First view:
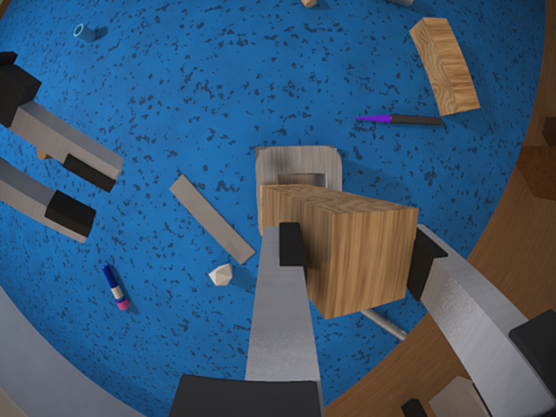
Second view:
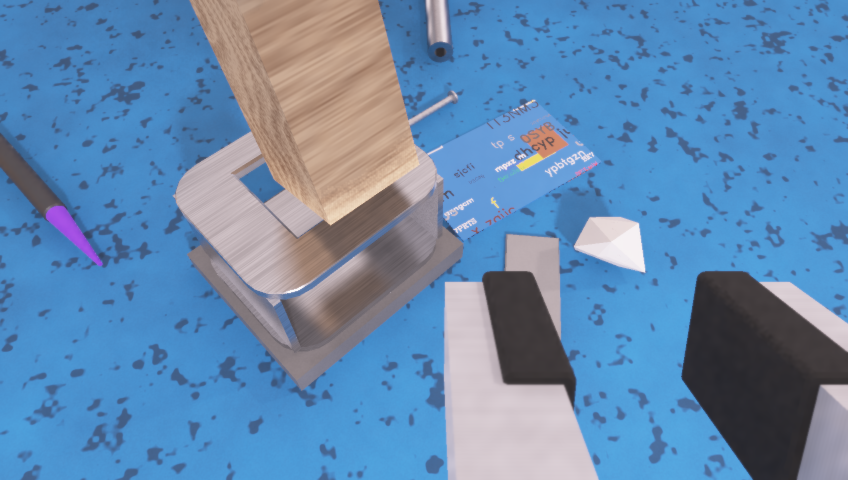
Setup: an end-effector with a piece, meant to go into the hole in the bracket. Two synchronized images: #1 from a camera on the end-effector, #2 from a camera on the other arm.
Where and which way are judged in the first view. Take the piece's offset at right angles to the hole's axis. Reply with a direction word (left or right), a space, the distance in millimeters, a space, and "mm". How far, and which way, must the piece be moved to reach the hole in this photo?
right 15 mm
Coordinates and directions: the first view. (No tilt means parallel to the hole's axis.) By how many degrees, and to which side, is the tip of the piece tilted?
15° to the left
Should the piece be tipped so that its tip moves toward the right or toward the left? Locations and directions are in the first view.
Its tip should move toward the right.
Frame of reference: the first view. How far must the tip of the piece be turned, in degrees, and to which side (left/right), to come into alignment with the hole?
15 degrees, right
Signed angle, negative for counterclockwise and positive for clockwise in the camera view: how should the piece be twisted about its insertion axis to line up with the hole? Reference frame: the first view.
-2°
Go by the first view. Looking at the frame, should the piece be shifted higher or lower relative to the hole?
Higher
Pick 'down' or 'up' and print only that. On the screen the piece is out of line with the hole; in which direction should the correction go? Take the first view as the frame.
up
